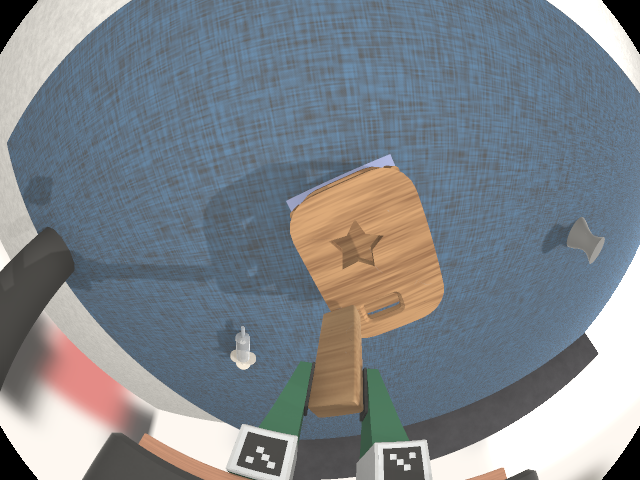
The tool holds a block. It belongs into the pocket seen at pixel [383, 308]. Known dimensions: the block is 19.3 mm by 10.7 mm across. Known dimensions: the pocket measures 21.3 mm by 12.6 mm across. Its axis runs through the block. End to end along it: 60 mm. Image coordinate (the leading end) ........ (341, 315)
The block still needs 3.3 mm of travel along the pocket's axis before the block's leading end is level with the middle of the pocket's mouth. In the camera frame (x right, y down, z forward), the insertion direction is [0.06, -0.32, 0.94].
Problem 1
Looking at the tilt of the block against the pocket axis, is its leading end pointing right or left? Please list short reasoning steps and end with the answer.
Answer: Leading end at (341, 315)
50 mm back along its center line: (336, 390)
If it were straight, that would be at (343, 388)
The difference has a component of 6.4 px left
At about 2.49 px/mm, that's 6.4 / 2.49 = 2.6 mm
Its back end leans asin(2.6 / 50) = 3° that way, so its leading end points right
Answer: Right

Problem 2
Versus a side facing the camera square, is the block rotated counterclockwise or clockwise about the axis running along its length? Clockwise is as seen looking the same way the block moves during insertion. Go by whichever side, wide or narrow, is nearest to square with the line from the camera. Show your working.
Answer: Across its leading end, its midline runs from (327, 320) to (356, 311)
Square to the camera, that would run from (325, 314) to (357, 316)
So it's rolled about 24° counterclockwise
Answer: Counterclockwise

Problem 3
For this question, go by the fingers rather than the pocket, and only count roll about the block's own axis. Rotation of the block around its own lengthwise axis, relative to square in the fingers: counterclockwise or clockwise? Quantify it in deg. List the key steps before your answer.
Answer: Across its leading end, its midline runs from (327, 320) to (356, 311)
Square in the fingers, that would run from (325, 313) to (357, 317)
So it's rolled about 30° counterclockwise
Answer: Counterclockwise, 30 deg

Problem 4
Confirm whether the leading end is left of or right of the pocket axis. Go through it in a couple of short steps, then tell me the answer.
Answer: Leading end at (341, 315), pocket at (383, 308)
Gap along the axis ≈ 3.3 mm
Pushed straight in, it lands at (341, 312)
Its miss has a component of 41.7 px left
Scale that way ≈ 1.73 px/mm
Offset = 41.7 / 1.73 = 24.1 mm
Answer: Left

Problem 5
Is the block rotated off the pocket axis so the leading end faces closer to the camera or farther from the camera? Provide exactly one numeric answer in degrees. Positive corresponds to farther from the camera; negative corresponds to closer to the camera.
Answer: -1
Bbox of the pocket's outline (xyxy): [362, 293, 402, 322]
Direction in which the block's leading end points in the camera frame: [0.11, -0.35, 0.93]
